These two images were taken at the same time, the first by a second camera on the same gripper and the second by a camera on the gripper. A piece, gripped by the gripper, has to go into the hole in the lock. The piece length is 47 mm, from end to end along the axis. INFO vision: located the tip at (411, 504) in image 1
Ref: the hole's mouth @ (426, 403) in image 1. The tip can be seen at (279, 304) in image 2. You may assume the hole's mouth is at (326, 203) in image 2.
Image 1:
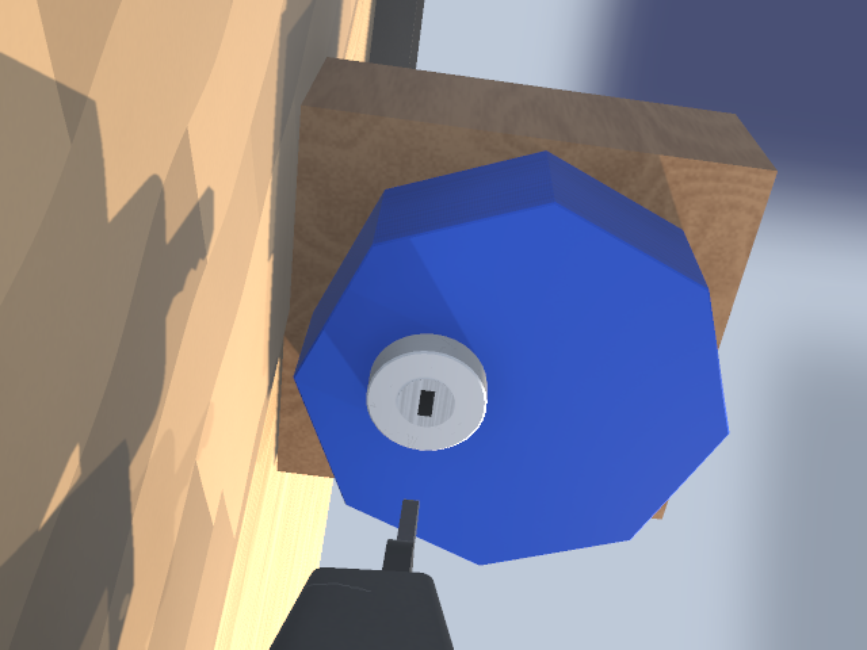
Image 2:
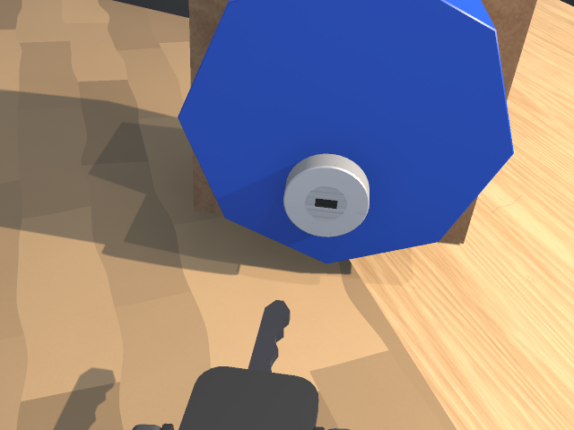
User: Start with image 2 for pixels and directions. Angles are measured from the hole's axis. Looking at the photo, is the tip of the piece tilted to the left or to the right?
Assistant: To the right.

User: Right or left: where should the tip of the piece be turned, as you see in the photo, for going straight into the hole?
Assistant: left

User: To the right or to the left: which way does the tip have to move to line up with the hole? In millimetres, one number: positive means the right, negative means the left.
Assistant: 9.1

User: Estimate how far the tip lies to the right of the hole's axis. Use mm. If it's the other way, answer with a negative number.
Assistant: -9.1

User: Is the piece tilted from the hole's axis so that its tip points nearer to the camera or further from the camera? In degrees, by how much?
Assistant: nearer, 2°

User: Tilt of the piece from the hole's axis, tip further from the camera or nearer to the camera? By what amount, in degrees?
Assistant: nearer, 2°

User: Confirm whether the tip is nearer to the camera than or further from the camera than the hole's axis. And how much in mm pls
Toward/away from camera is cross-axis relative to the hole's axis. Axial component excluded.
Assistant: further, 1.5 mm

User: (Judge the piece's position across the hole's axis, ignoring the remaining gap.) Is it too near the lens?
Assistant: No
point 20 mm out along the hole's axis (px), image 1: (421, 463)
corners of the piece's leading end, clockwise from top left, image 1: (403, 499), (419, 500), (418, 509), (403, 508)
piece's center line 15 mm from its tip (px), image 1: (402, 564)
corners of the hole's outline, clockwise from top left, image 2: (315, 198), (337, 200), (336, 209), (314, 206)
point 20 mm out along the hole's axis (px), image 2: (322, 246)
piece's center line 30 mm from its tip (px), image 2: (253, 408)
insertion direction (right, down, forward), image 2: [0.09, -0.59, 0.80]
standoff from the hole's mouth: 42.2 mm
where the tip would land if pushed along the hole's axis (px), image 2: (294, 204)
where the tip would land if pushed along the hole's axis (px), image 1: (424, 365)
